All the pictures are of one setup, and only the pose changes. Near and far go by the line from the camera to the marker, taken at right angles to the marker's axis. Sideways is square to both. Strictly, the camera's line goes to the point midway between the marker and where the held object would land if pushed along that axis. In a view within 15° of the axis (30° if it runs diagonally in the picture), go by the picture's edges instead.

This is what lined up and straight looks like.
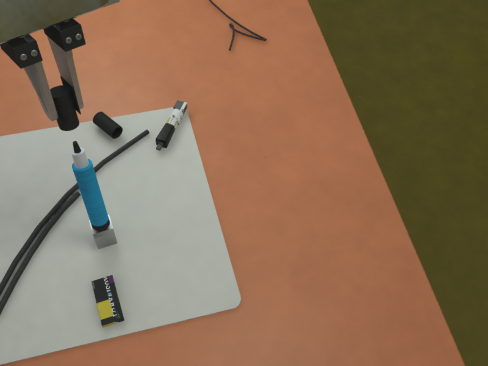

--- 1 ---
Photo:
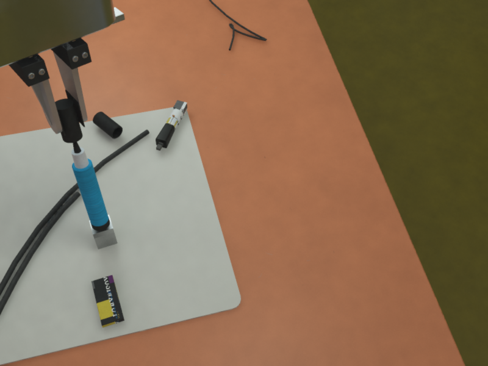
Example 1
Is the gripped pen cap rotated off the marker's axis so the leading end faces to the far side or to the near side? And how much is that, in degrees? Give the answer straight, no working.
near side, 3°
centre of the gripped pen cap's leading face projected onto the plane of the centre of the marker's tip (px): (74, 141)
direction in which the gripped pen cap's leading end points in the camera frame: [0.03, 0.76, 0.65]
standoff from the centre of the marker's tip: 4 mm

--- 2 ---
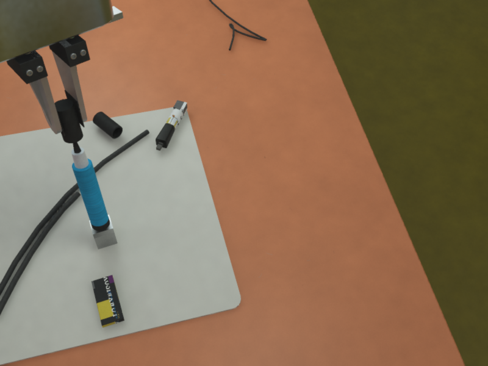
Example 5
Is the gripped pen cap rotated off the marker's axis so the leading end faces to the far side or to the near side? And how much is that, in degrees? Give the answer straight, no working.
0°
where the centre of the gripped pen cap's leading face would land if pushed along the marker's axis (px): (74, 142)
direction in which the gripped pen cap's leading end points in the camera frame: [0.04, 0.72, 0.69]
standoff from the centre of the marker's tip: 5 mm

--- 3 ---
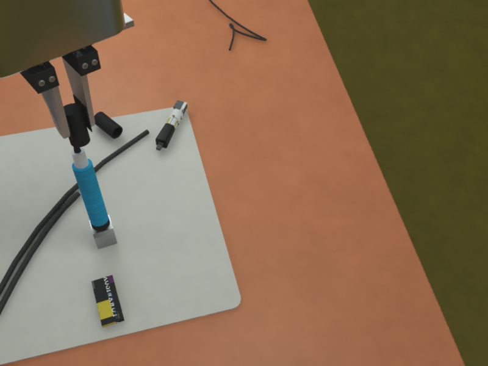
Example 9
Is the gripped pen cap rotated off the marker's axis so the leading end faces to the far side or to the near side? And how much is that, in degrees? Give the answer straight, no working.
0°
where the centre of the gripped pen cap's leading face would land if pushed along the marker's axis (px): (80, 142)
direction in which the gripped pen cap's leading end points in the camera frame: [0.03, 0.73, 0.69]
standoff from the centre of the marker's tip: 1 mm

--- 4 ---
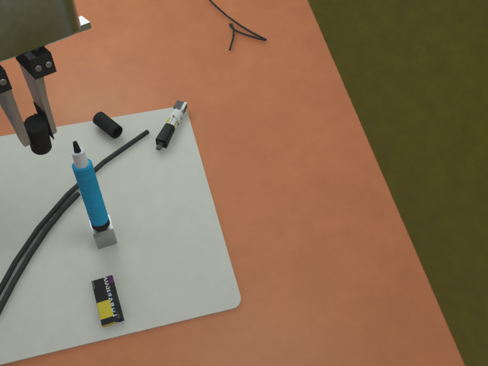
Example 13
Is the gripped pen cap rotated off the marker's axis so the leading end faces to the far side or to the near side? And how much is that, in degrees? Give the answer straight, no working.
far side, 20°
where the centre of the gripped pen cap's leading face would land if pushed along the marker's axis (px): (43, 151)
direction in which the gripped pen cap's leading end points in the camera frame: [-0.18, 0.49, 0.86]
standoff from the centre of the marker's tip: 5 mm

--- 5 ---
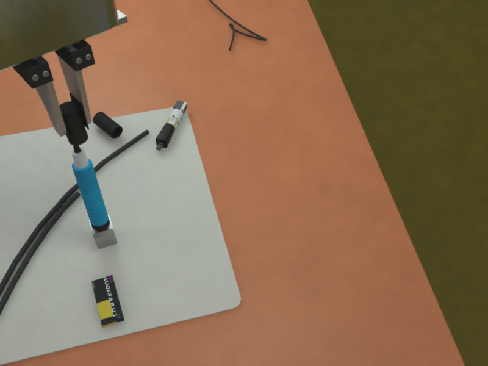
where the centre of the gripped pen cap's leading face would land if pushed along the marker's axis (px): (79, 140)
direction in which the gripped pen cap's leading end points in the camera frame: [0.09, 0.72, 0.69]
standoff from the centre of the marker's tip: 1 mm

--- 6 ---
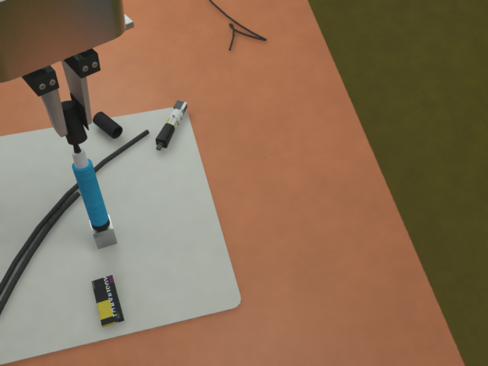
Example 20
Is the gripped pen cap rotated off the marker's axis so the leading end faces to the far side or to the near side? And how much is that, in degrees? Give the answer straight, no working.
near side, 9°
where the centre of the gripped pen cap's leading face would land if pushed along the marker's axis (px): (78, 142)
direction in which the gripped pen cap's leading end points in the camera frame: [0.14, 0.80, 0.58]
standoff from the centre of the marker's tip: 3 mm
